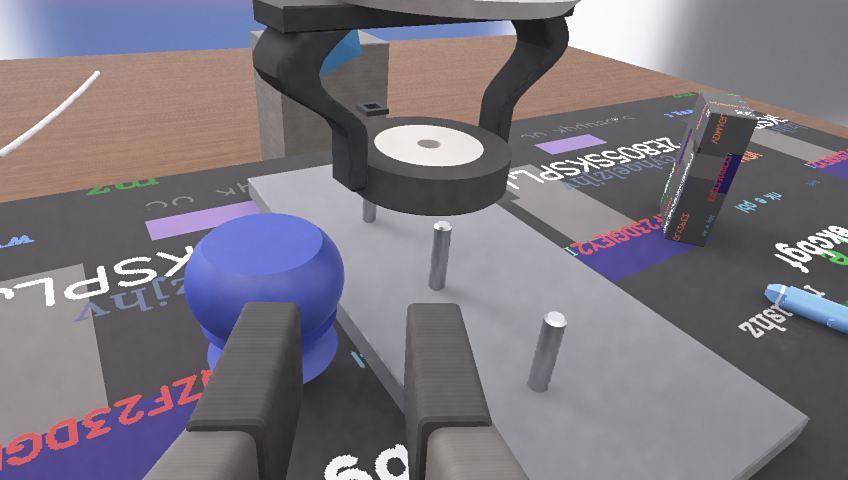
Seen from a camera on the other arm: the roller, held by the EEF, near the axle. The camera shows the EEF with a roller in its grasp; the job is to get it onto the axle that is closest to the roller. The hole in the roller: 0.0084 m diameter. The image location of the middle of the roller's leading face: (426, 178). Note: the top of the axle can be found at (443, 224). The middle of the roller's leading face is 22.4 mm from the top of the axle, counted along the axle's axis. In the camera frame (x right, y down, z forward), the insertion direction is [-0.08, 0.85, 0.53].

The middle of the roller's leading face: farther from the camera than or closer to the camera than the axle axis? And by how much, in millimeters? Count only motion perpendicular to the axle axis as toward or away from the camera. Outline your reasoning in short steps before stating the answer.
Lower end at (426, 178), axle at (443, 224)
Gap along the axis ≈ 22.4 mm
Pushed straight on, it lands at (421, 231)
Its miss has a component of 9.3 px closer to the camera
Scale that way ≈ 1.29 px/mm
Offset = 9.3 / 1.29 = 7.2 mm
Answer: Closer, 7.2 mm
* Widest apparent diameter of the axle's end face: 13 px
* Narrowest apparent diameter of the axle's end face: 6 px
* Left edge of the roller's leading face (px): (347, 170)
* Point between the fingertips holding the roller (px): (427, 166)
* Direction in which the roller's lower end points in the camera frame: [-0.08, 0.85, 0.53]
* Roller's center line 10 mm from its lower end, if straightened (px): (428, 152)
